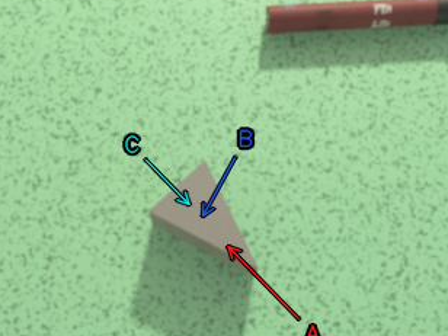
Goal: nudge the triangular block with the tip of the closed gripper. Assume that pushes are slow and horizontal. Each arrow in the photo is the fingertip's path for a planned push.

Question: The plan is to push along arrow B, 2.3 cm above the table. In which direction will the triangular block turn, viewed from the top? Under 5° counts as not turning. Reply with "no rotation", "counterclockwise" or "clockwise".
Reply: counterclockwise
